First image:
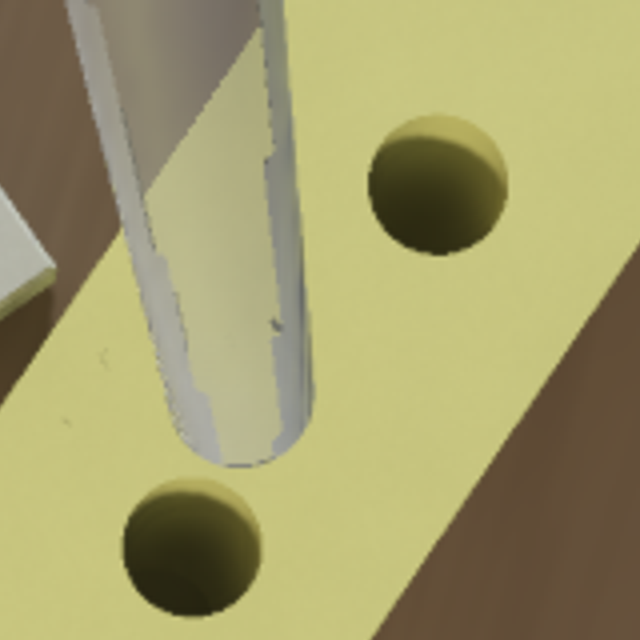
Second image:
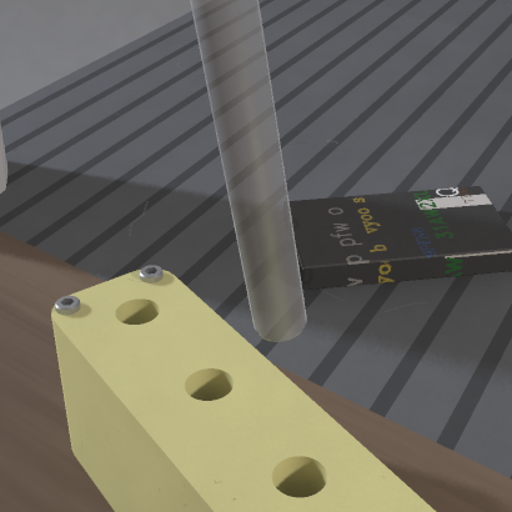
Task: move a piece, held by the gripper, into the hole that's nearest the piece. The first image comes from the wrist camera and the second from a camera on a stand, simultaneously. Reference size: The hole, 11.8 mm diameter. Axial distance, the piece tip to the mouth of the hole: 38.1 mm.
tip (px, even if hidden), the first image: (242, 399)
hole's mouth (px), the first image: (192, 547)
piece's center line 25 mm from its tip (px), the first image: (223, 285)
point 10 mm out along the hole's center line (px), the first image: (202, 526)
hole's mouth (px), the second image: (299, 476)
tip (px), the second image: (280, 324)
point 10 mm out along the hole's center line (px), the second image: (299, 440)
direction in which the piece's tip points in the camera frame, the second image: [0.13, 0.82, 0.56]
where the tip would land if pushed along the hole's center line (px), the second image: (283, 469)
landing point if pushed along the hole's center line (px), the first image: (198, 500)
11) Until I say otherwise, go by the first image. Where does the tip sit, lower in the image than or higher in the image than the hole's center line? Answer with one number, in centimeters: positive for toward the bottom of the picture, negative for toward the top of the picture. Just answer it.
-0.39
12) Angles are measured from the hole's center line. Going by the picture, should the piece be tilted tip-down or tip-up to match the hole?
tip-up
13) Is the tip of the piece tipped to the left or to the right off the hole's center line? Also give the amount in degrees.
8.2° right
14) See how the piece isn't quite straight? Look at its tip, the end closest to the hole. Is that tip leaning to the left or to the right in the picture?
Right
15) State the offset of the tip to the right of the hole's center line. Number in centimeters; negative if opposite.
0.05
